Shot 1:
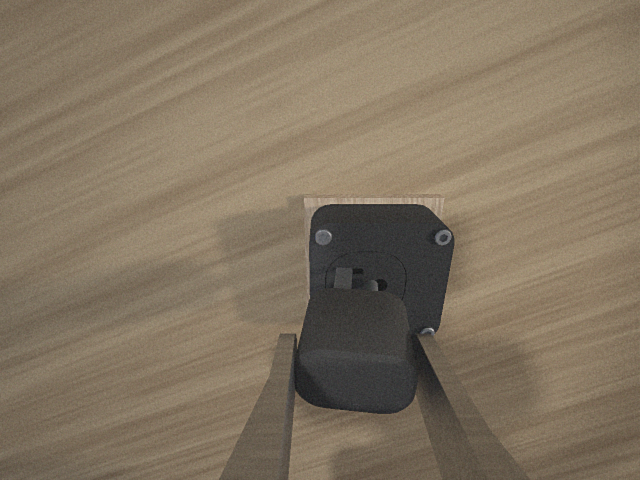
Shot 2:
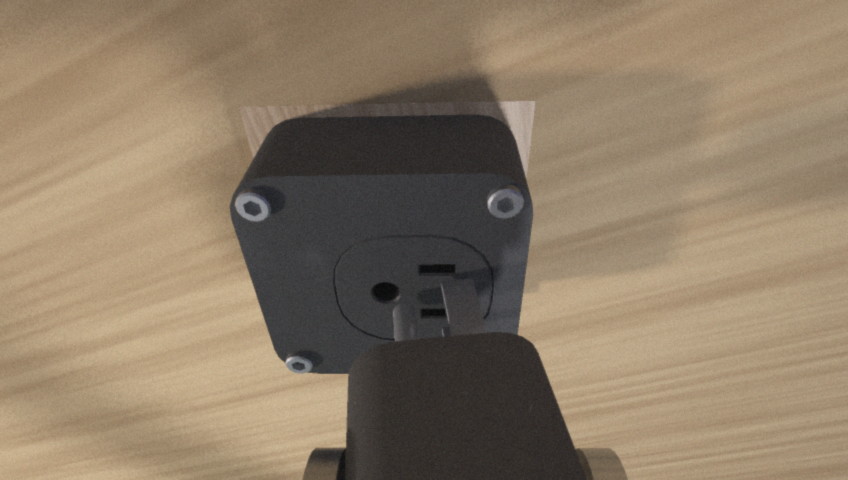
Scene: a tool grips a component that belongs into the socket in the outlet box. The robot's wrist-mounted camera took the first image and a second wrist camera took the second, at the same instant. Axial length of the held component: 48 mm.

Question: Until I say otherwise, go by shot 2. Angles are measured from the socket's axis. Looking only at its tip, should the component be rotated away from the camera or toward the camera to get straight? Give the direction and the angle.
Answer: Toward the camera, 4.5°

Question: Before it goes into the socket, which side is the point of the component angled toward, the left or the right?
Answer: It's angled toward the left.

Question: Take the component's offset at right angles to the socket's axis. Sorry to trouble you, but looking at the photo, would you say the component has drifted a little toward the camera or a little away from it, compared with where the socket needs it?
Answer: away

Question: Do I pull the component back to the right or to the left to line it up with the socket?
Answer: left
